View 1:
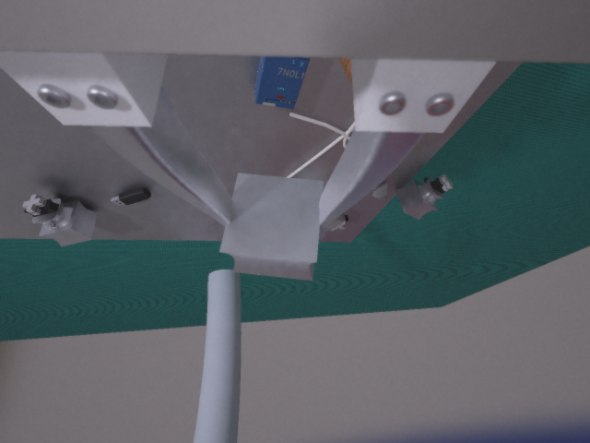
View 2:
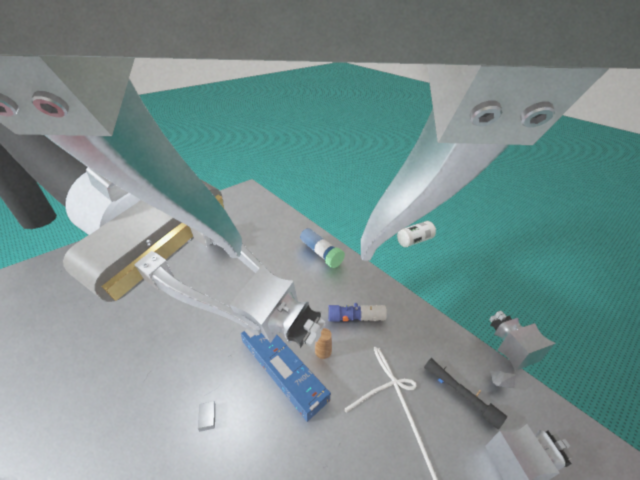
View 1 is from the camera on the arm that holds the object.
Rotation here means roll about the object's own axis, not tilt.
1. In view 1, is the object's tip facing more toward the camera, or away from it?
Away
